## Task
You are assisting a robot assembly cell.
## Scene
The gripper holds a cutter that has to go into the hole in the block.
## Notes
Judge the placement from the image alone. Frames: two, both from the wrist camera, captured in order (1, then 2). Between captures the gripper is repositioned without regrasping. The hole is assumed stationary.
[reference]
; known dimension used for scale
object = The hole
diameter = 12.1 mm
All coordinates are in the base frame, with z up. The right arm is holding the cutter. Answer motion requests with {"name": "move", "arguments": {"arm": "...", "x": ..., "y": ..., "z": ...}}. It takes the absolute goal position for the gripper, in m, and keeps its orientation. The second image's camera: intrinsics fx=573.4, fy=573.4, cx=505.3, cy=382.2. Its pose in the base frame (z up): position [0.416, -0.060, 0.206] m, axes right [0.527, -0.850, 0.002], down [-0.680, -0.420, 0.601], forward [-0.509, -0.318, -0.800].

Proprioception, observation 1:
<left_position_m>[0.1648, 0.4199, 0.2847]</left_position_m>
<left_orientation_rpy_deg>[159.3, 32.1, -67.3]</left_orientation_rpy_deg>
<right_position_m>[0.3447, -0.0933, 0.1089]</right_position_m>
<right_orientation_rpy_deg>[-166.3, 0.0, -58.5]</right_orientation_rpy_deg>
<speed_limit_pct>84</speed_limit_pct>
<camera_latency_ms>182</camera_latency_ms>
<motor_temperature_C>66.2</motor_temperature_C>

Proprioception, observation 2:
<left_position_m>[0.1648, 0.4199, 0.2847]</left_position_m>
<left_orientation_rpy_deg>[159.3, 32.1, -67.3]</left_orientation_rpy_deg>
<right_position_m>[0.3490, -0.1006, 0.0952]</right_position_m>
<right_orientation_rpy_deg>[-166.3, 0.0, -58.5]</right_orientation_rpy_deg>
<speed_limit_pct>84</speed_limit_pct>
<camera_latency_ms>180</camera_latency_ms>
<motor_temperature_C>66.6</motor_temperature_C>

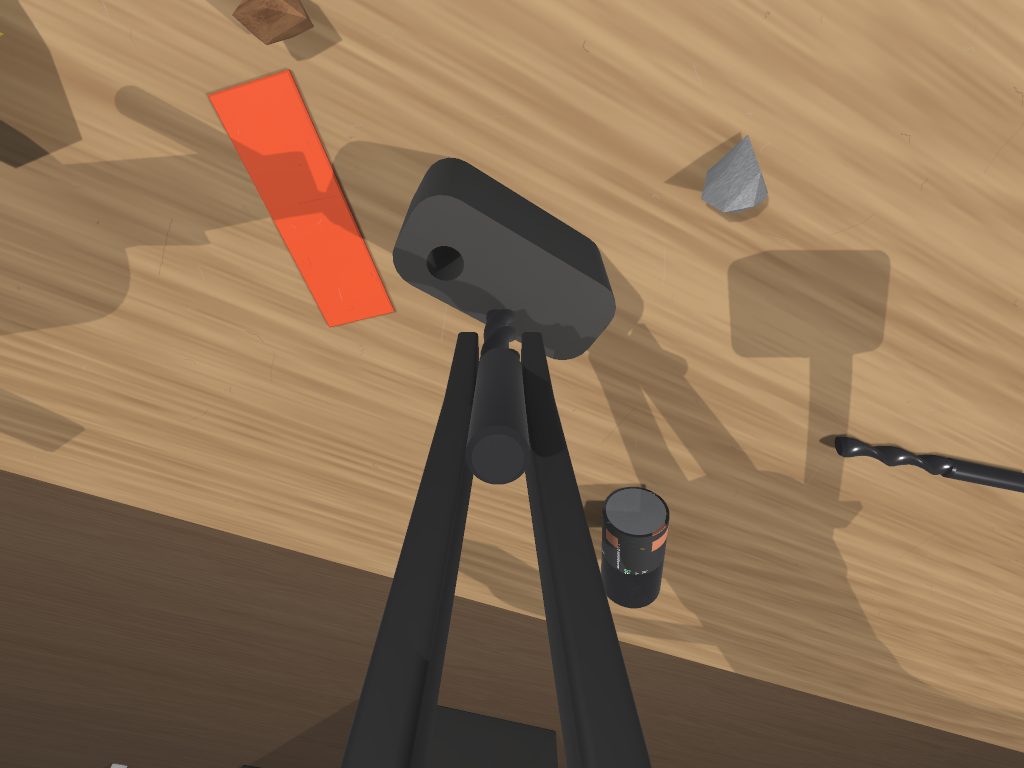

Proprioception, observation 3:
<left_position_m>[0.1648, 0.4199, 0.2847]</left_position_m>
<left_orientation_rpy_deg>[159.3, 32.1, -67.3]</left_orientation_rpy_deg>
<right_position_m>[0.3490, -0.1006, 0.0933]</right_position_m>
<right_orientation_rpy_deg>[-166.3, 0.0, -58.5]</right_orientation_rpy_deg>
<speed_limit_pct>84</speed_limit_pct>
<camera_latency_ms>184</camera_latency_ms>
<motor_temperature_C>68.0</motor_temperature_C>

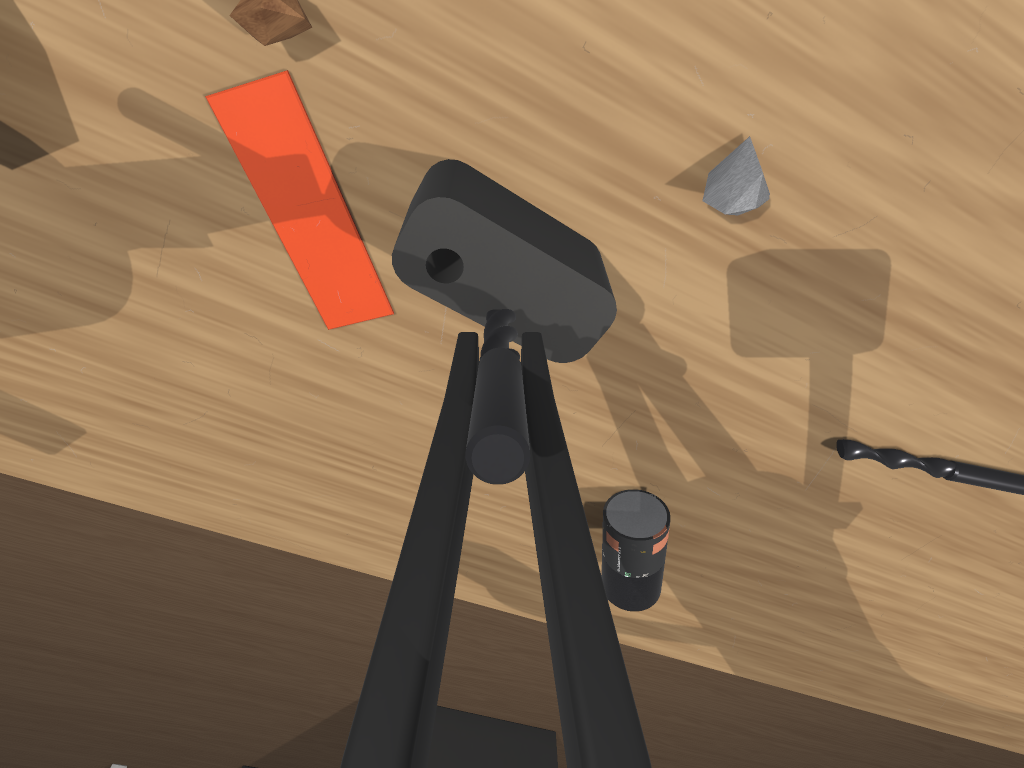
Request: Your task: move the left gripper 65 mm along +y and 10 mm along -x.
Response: {"name": "move", "arguments": {"arm": "left", "x": 0.1548, "y": 0.4849, "z": 0.2847}}

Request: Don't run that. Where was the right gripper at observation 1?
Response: [0.3447, -0.0933, 0.1089]
